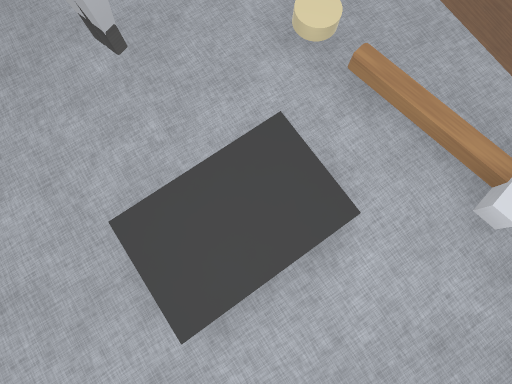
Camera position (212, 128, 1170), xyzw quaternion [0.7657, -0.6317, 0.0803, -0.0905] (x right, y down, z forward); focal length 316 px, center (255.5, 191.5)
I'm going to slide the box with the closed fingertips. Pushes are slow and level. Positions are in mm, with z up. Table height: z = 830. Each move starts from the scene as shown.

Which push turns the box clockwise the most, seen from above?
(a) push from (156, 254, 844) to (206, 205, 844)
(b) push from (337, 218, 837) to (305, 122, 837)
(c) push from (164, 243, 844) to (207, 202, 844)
(b)

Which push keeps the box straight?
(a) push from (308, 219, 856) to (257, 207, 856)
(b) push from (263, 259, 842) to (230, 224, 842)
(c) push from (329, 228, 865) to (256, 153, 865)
(c)

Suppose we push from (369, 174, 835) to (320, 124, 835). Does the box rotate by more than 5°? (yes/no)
yes

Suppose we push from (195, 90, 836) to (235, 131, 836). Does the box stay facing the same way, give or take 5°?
Yes.

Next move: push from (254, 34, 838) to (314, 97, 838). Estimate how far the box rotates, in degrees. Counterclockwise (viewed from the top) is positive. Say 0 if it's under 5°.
28

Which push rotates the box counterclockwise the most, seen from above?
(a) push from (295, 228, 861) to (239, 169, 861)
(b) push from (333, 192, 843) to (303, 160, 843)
(a)

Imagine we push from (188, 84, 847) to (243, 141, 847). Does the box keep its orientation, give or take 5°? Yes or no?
Yes

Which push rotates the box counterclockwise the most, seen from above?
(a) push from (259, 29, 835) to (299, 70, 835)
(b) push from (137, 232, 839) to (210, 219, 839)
(a)

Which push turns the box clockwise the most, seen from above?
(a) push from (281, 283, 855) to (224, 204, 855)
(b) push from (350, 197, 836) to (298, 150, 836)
(b)
